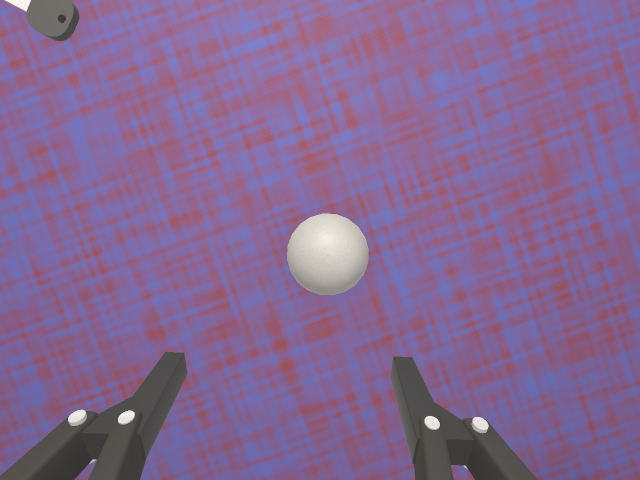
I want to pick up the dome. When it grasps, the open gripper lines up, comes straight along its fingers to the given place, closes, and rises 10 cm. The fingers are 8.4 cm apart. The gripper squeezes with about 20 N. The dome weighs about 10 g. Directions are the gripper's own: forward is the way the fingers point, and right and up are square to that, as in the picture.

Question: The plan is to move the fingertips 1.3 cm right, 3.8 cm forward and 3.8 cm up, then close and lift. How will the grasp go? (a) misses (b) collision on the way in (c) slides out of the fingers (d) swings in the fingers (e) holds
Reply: e
